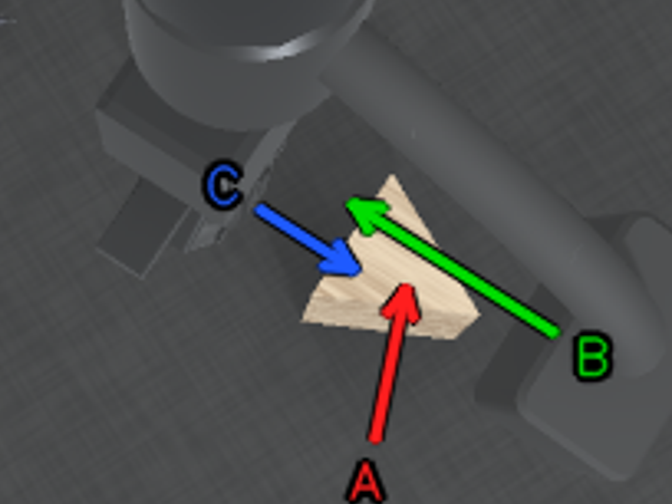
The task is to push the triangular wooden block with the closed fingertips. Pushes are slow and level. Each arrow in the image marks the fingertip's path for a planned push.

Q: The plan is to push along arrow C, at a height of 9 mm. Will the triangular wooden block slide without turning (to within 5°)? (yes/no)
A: yes
